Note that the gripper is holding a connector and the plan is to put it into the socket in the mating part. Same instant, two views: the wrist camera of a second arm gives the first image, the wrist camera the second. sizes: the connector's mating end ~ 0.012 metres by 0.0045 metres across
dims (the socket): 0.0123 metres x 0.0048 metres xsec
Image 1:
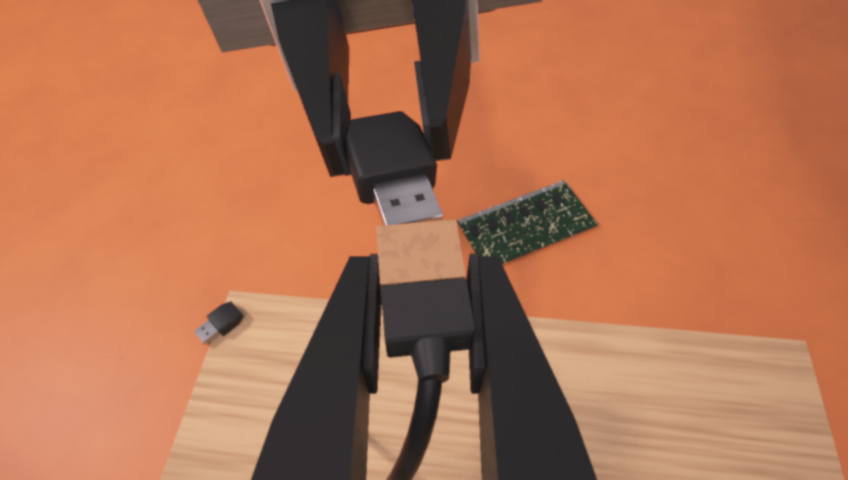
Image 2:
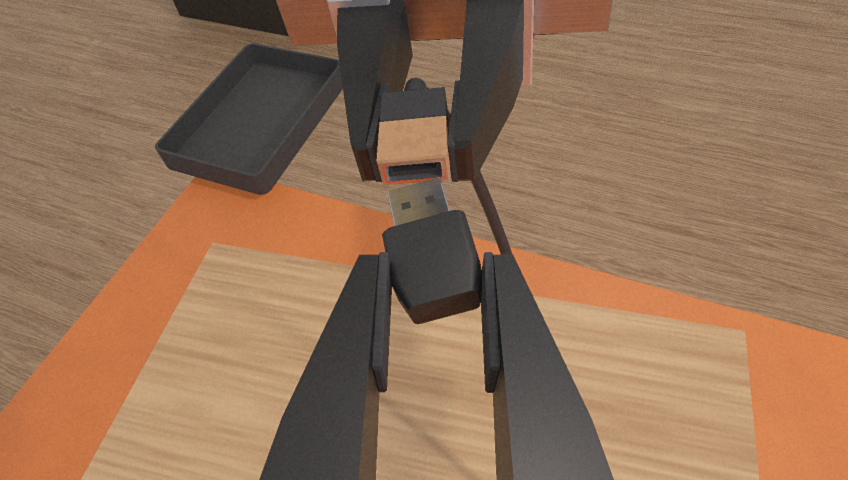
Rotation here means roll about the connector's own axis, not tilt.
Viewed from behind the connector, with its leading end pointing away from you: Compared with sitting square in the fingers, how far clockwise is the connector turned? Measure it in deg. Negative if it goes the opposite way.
-10
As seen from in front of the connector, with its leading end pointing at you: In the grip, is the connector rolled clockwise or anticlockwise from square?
Clockwise
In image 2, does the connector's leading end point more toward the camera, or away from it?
Away
